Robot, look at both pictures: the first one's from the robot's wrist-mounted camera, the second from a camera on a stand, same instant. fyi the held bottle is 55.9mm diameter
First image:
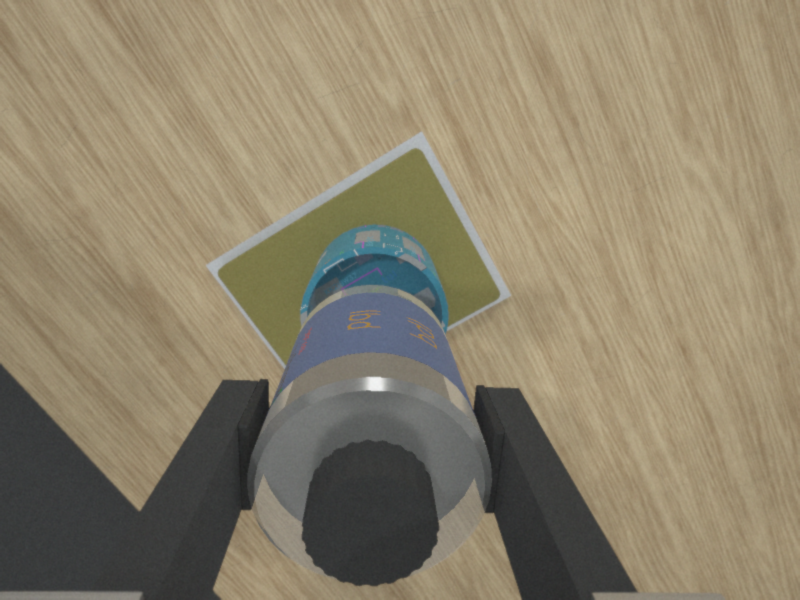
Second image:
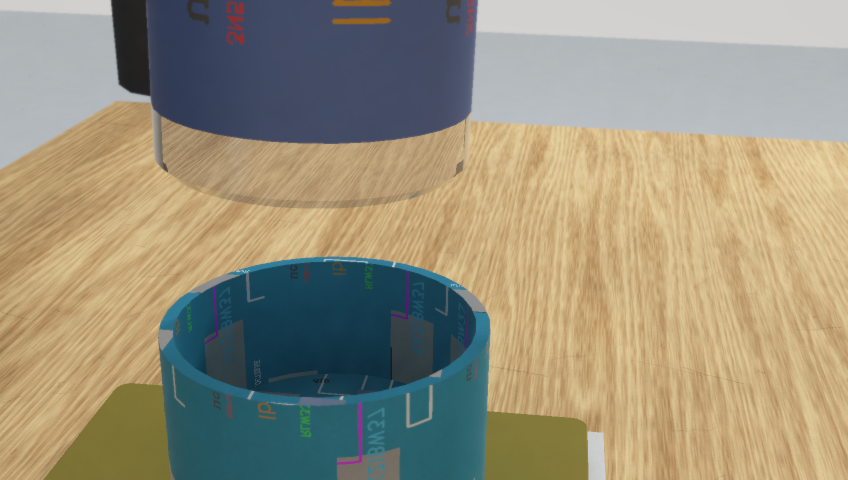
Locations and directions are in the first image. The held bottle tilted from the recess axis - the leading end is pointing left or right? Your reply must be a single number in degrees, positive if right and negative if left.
-1

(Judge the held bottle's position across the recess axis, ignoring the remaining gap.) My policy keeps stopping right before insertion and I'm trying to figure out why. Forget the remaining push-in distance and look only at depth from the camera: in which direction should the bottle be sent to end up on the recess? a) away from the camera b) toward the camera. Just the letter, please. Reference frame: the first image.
b

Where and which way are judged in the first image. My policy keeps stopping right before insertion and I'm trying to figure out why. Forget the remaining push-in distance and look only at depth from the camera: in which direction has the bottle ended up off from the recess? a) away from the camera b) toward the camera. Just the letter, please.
a

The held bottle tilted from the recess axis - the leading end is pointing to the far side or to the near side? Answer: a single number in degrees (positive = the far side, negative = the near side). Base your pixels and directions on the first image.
+2

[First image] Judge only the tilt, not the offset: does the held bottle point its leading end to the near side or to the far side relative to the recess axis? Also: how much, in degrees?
2 degrees to the far side
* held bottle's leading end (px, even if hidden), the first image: [372, 356]
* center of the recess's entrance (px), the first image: [374, 319]
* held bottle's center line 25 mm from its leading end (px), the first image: [372, 388]
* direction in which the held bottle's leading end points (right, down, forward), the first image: [-0.05, -0.30, 0.95]
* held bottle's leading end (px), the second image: [313, 161]
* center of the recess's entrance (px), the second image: [326, 320]
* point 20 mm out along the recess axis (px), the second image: [324, 224]
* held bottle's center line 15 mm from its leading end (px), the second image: [314, 79]
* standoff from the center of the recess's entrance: 32.5 mm
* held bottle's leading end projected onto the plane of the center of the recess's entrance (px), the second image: [317, 322]
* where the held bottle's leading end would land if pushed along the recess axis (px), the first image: [373, 322]

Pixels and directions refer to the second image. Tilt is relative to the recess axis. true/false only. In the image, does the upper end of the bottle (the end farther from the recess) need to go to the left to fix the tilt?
true
